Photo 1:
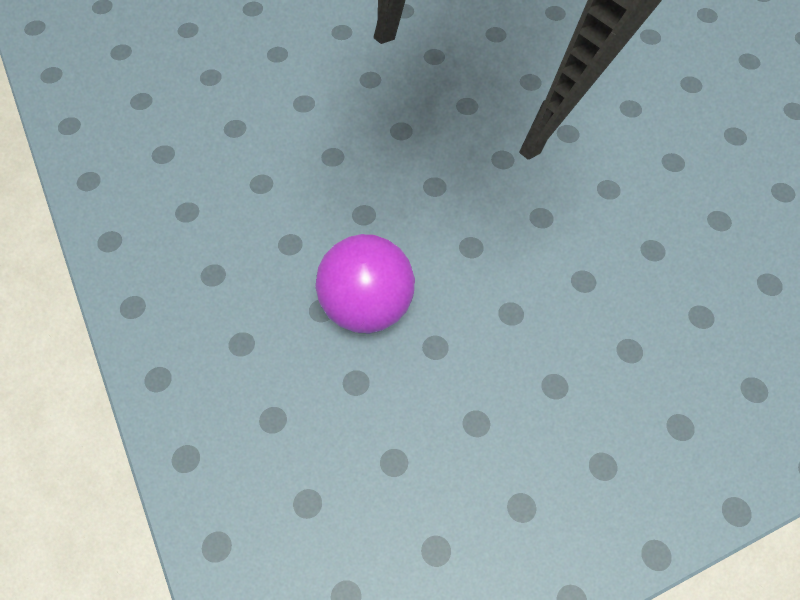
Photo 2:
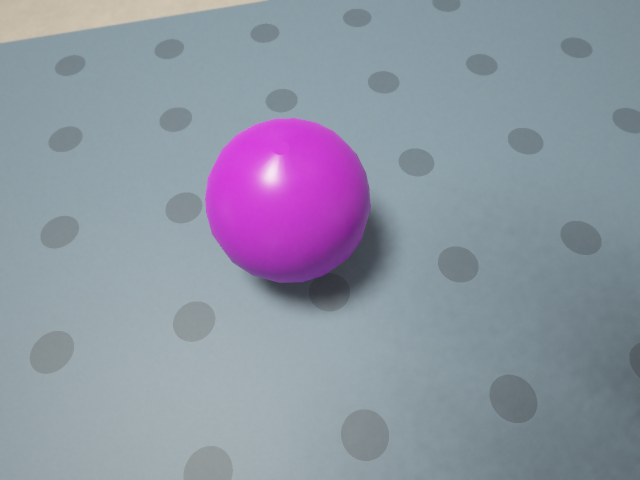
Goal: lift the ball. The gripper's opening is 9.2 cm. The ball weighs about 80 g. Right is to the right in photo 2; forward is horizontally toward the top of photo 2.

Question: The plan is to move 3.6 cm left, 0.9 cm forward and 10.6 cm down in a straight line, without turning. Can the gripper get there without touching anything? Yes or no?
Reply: Yes
